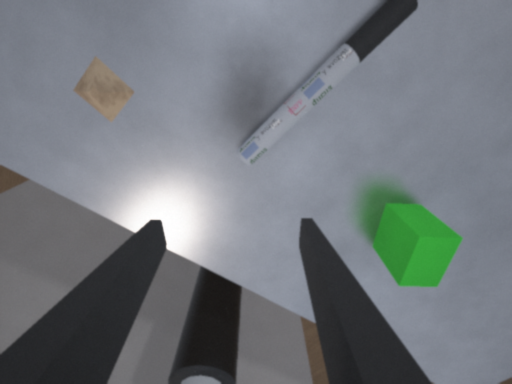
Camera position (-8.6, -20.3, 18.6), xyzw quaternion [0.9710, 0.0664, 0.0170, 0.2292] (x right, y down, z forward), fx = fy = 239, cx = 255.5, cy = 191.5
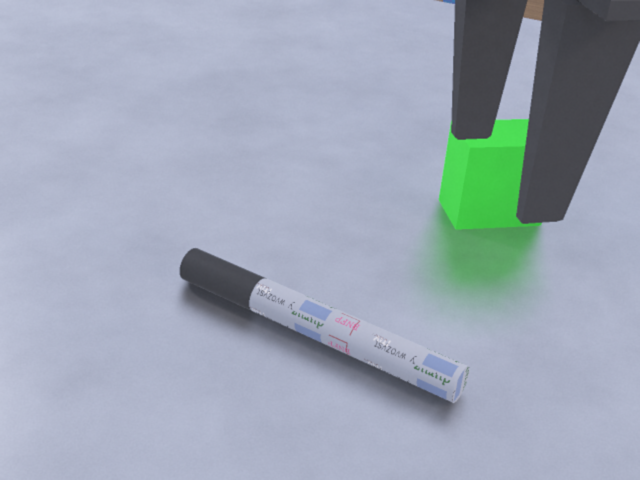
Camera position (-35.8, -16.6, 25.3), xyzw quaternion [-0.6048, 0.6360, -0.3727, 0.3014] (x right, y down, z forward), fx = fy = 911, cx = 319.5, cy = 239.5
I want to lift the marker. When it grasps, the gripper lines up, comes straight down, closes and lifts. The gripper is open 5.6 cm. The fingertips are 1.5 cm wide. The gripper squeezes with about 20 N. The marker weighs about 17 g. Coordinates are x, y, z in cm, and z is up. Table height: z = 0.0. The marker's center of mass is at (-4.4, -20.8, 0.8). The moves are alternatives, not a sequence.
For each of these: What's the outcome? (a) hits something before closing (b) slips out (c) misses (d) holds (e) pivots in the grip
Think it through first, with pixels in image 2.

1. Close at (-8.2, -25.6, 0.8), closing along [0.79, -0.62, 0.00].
Open fingertips: (406, 414) and (468, 341)
Their height above the table: 0.8 cm
Way in: clear.
The fingers overlap it by 0.8 cm from their tips.
Width at the pads: 1.5 cm
Once gripped, the pads press on it about 5° from head-on.
Weight: about 17 g
Center of mass: (315, 319), 6.1 cm horizontally from the middle of where it's gripped
The pads can hold that.
Answer: d

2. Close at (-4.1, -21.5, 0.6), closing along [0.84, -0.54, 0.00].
Open fingertips: (299, 353) and (357, 288)
Their height above the table: 0.6 cm
Way in: clear.
The fingers overlap it by 1.0 cm from their tips.
Width at the pads: 1.5 cm
Once gripped, the pads press on it head-on.
Weight: about 17 g
Center of mass: (315, 319), 0.4 cm horizontally from the middle of where it's gripped
The pads can hold that.
Answer: d

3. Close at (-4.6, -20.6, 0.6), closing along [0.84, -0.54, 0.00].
Open fingertips: (279, 360) and (340, 293)
Their height above the table: 0.6 cm
Way in: clear.
The fingers overlap it by 1.0 cm from their tips.
Width at the pads: 1.6 cm
Once gripped, the pads press on it head-on.
Weight: about 17 g
Center of mass: (315, 319), 0.0 cm horizontally from the middle of where it's gripped
The pads can hold that.
Answer: d

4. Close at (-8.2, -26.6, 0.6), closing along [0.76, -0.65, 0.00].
Open fingertips: (427, 416) and (492, 346)
Their height above the table: 0.6 cm
Way in: clear.
The fingers overlap it by 1.0 cm from their tips.
Width at the pads: 1.6 cm
Once gripped, the pads press on it head-on.
Weight: about 17 g
Center of mass: (315, 319), 6.7 cm horizontally from the middle of where it's gripped
The pads can hold that.
Answer: d

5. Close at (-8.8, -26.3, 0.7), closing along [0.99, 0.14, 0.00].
Open fingertips: (436, 344) and (485, 437)
Their height above the table: 0.7 cm
Way in: clear.
The fingers overlap it by 0.9 cm from their tips.
They meet a corner or a slope.
That's too steep for friction to hold.
Answer: b

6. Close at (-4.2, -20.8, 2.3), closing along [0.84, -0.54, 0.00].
Open fingertips: (285, 323) and (346, 258)
Their height above the table: 2.3 cm
Way in: clear.
Between the pads: nothing. They close 0.7 cm short of it.
Answer: c

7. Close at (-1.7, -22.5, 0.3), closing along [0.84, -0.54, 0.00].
Open fingertips: (316, 322) and (370, 262)
Their height above the table: 0.3 cm
Way in: a finger hits the marker at (303, 299).
Answer: a

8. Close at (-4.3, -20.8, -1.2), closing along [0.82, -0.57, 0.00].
Open fingertips: (279, 387) and (342, 321)
Their height above the table: -1.2 cm
Way in: a finger hits the table at (337, 293).
Answer: a
